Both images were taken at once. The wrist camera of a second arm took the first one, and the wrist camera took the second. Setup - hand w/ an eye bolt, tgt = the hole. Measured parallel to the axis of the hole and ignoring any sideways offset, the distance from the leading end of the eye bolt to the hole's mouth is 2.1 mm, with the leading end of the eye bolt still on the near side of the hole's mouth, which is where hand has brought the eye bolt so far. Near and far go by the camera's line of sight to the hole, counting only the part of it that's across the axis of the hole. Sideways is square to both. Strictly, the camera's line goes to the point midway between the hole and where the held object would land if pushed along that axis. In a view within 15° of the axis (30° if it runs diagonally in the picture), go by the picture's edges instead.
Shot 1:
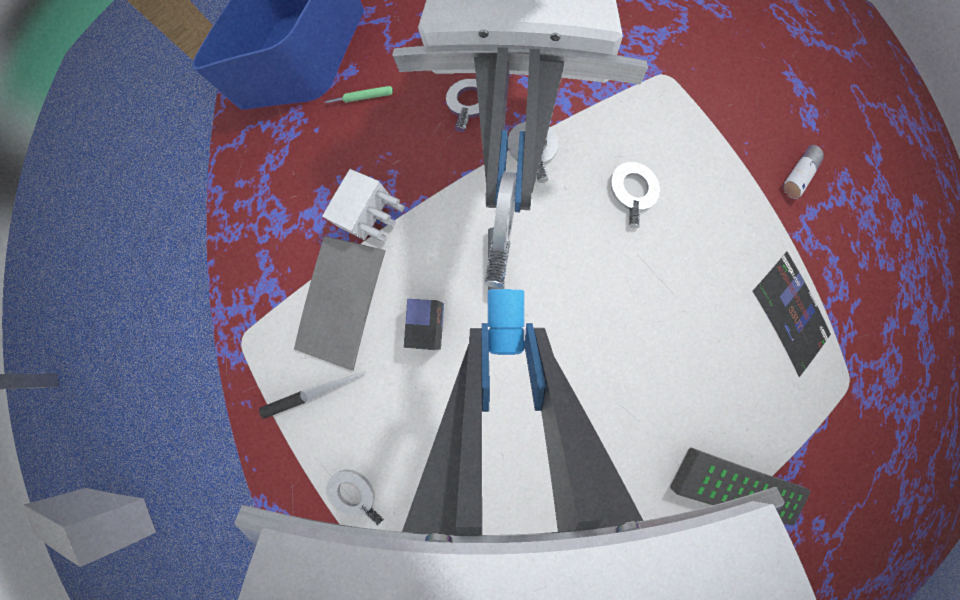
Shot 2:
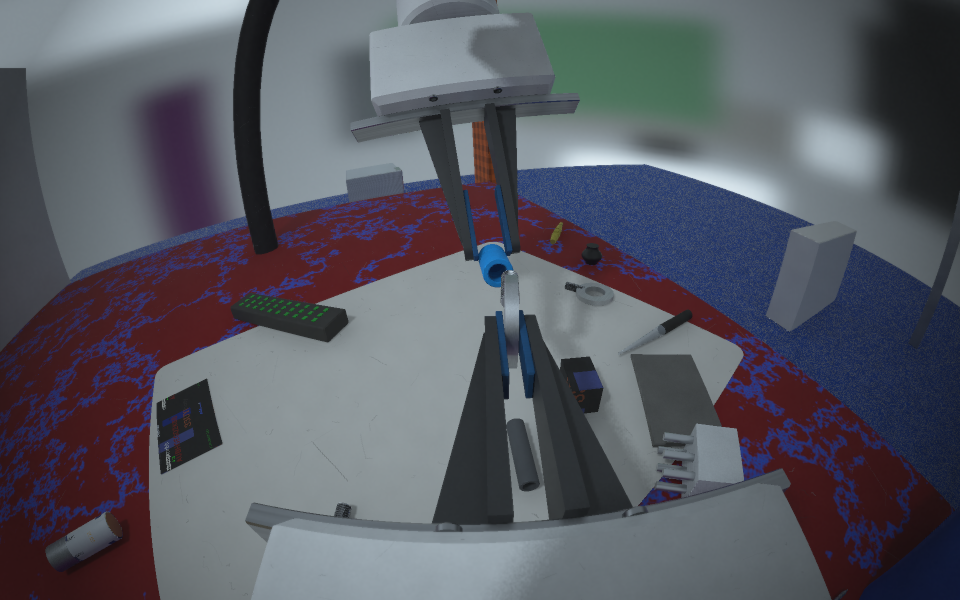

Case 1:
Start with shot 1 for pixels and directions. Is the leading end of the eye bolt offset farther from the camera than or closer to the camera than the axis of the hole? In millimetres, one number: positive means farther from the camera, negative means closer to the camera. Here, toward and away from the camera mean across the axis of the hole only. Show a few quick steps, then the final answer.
Shot 1: leading end at [493, 285], hole at [506, 290]
Shot 2: leading end at [509, 276], hole at [498, 273]
Let g be the gap along the axis, d the offset away from shot 1's camera, and s the offset to the right in shot 1
s ≈ -4.7 mm
In shot 1 it looks 2.0 mm out along the axis: 1.0 g - 0.05 d = 2.0
In shot 2 it looks 3.3 mm out along the axis: 0.39 g + 0.88 d - 0.27 s = 3.3
Solving: g = 2.1 mm, d = 1.4 mm
Answer: 1.4
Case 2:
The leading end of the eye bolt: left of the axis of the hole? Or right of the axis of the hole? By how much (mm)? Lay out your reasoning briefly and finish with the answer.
Leading end at [493, 285], hole at [506, 290]
Gap along the axis ≈ 2.1 mm
Pushed straight in, it lands at [493, 290]
Its miss has a component of 12.3 px left
Scale that way ≈ 2.62 px/mm
Offset = 12.3 / 2.62 = 4.7 mm
Answer: 4.7 mm left
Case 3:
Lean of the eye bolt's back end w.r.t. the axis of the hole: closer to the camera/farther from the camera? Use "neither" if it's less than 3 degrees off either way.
farther
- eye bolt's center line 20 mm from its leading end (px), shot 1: [501, 237]
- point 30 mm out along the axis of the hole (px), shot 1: [505, 213]
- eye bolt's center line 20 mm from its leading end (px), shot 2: [510, 304]
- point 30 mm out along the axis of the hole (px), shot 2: [509, 302]
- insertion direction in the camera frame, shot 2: [-0.10, -0.42, 0.90]
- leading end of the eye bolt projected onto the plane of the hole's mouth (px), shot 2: [508, 275]
